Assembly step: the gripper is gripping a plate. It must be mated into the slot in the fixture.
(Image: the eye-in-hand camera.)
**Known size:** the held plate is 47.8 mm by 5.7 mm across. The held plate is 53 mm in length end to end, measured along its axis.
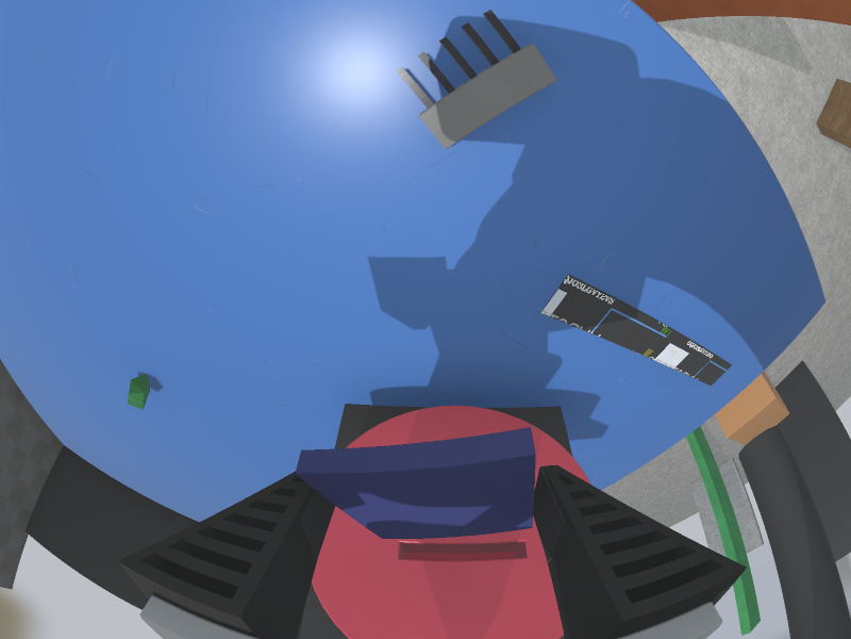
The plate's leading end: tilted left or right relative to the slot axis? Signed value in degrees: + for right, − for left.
14

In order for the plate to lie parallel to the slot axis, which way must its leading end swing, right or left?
Left

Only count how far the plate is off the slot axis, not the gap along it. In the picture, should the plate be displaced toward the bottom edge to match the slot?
Yes

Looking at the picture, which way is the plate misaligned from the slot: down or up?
Up

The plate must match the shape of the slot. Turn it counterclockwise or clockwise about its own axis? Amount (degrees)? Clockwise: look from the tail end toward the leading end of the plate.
Clockwise, 1°

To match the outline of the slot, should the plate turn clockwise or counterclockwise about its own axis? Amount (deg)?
Clockwise, 1°
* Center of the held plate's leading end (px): (455, 528)
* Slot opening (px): (463, 552)
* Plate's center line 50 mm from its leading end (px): (408, 462)
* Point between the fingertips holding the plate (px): (433, 491)
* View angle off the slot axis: 12°
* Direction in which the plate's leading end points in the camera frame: [0.24, 0.75, 0.62]

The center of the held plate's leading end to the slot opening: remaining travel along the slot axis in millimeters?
Unclear from nearly end-on: roughly 24 to 39 mm. A side view would help.
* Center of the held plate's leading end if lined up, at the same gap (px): (471, 535)
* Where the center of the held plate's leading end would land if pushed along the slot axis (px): (450, 546)
